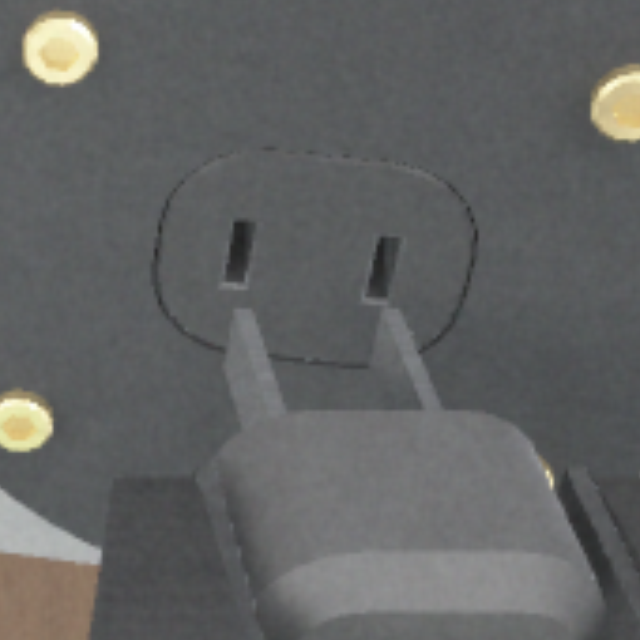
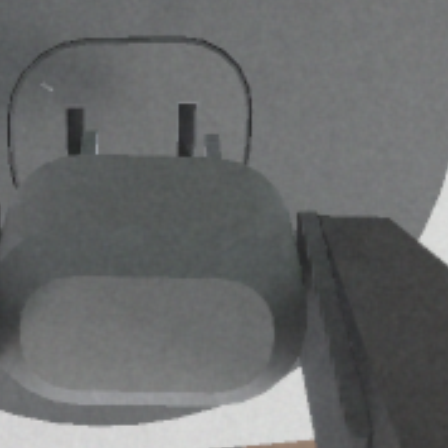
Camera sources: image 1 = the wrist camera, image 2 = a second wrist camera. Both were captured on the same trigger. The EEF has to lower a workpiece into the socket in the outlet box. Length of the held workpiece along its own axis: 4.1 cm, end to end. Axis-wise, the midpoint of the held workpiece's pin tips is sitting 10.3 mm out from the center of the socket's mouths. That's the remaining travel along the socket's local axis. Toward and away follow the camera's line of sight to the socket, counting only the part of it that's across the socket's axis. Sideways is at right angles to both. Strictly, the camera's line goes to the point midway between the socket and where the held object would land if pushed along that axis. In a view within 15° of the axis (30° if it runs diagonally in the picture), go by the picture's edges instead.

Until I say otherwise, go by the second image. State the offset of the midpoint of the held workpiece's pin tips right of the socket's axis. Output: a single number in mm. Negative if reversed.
0
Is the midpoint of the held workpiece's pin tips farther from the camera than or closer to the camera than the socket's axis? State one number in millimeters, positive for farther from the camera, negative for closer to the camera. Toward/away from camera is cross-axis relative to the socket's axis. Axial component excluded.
-1
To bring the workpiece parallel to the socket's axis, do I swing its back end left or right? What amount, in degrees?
10.3 degrees right
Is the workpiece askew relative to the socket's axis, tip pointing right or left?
Right
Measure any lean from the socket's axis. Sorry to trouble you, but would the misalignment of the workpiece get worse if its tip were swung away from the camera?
Yes
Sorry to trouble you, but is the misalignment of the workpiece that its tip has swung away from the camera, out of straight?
Yes
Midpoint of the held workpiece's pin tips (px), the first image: (309, 336)
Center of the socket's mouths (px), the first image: (311, 262)
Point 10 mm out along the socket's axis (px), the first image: (311, 325)
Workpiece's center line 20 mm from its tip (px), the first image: (363, 482)
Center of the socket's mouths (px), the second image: (132, 135)
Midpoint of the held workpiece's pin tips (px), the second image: (150, 159)
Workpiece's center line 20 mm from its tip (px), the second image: (149, 234)
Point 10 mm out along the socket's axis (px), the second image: (149, 166)
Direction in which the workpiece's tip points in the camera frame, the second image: [-0.07, -0.46, 0.89]
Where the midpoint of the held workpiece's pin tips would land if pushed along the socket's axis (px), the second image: (132, 127)
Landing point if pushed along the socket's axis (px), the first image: (309, 270)
